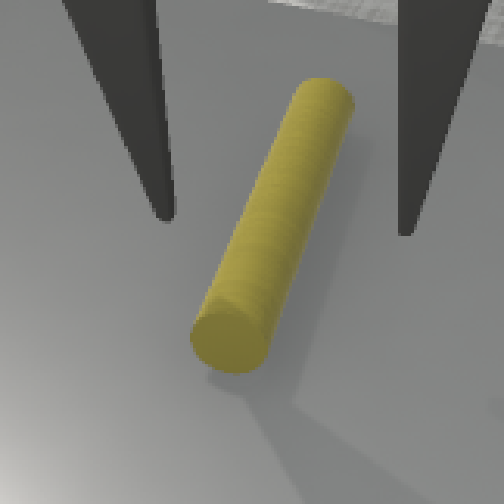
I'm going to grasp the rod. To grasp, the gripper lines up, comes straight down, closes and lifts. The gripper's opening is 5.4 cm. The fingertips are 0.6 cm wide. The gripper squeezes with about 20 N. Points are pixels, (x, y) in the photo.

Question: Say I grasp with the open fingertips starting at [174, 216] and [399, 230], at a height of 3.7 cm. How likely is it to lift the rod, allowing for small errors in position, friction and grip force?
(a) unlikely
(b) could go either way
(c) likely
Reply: a
